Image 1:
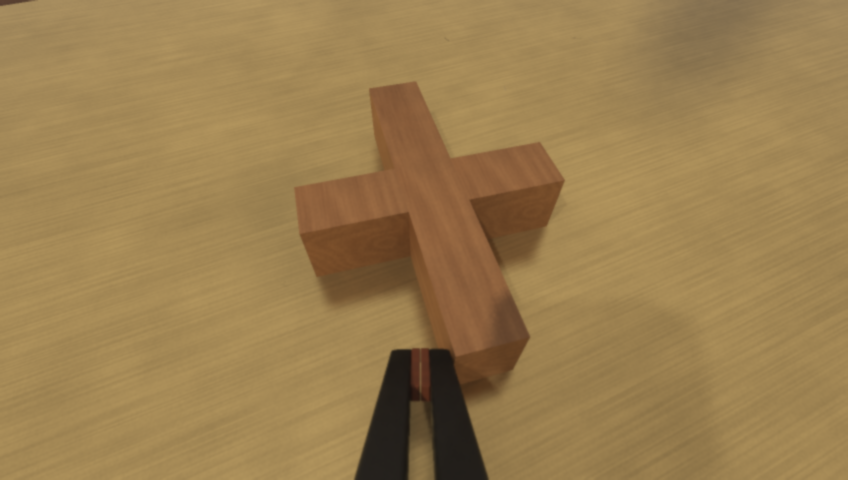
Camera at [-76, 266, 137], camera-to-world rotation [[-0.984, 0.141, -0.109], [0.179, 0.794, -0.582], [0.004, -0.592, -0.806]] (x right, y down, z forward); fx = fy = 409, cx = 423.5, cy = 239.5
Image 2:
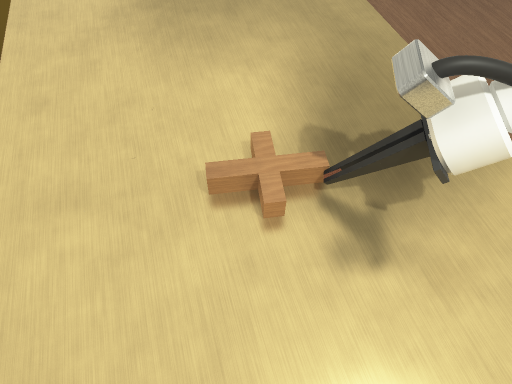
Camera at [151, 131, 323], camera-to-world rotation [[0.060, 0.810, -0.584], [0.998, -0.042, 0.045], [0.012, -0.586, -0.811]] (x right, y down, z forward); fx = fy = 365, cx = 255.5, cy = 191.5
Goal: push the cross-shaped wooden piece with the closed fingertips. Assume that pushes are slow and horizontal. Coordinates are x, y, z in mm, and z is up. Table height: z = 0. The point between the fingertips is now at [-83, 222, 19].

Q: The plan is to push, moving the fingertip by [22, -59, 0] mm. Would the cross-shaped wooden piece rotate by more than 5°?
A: Yes.

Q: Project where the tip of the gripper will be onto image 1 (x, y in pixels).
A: [334, 214]

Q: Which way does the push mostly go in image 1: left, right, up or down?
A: up

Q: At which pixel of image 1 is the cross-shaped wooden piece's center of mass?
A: [430, 208]

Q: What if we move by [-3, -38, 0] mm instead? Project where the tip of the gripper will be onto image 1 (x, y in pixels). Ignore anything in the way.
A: [409, 250]

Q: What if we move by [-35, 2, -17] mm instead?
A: [523, 361]

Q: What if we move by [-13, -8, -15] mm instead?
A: [453, 340]

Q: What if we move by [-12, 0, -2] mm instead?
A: [458, 350]

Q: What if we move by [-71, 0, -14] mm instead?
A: [624, 333]

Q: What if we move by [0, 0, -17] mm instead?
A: [420, 373]
